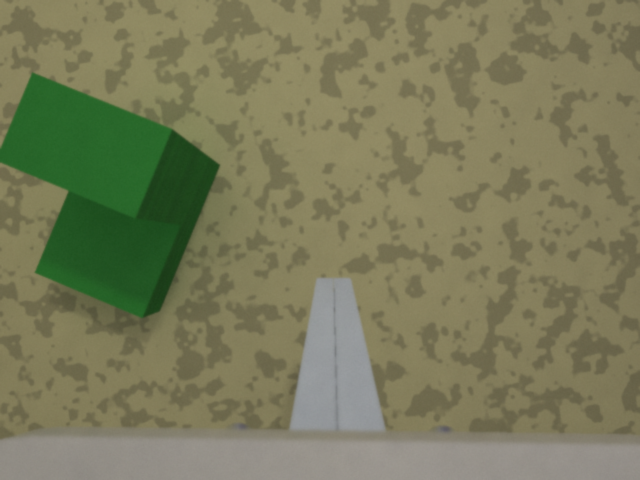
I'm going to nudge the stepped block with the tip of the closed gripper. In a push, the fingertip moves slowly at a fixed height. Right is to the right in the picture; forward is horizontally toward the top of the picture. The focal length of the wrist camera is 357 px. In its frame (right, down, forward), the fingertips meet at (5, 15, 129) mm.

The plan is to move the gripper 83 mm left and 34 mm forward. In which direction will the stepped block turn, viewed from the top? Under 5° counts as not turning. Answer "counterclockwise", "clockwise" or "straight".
straight
